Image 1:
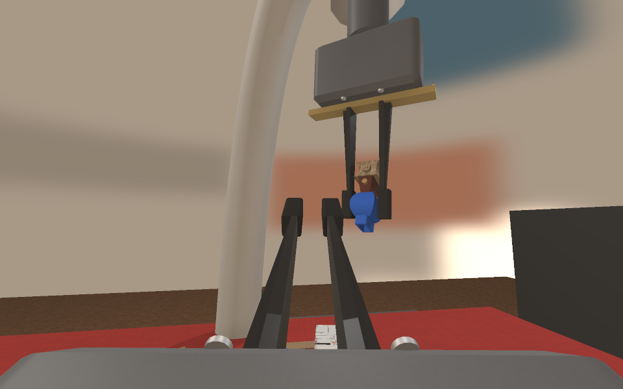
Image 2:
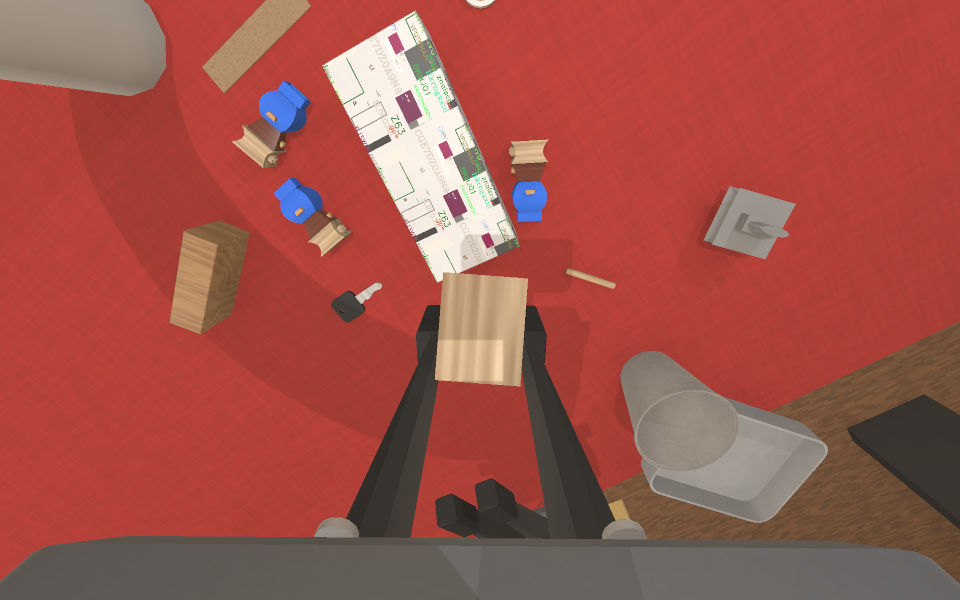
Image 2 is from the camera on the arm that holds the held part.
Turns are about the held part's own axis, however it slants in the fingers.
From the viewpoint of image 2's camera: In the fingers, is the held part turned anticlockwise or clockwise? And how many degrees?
clockwise, 4°

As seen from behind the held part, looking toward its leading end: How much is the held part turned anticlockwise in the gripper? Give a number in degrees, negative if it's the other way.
-4

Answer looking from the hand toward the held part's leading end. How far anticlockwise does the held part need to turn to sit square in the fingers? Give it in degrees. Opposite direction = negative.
4
